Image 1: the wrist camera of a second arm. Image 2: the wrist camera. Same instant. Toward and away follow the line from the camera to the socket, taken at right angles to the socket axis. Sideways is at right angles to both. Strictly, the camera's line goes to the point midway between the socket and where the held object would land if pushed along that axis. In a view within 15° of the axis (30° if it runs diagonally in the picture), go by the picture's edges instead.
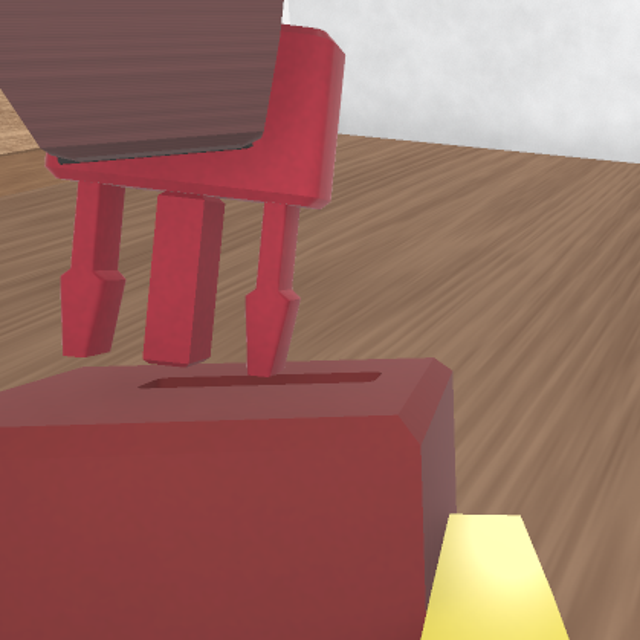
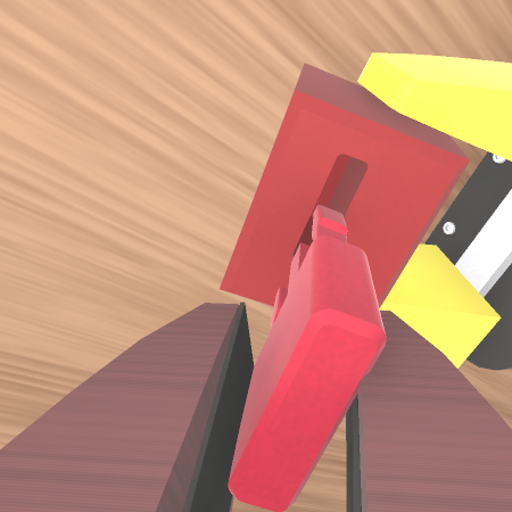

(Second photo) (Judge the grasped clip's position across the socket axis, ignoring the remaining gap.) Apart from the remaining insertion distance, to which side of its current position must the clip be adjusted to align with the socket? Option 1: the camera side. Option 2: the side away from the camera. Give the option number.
1
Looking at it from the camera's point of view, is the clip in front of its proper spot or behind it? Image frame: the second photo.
behind
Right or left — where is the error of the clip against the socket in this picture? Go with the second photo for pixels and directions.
Left
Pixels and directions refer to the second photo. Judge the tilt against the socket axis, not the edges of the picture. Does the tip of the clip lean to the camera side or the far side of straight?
It leans to the far side, by 7.5°.
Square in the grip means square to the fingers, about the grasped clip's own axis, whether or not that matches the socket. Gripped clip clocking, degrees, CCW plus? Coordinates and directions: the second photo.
-22.5°
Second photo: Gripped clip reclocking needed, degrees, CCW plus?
+22.5°
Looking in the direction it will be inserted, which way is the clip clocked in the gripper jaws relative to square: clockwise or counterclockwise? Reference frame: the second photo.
Clockwise
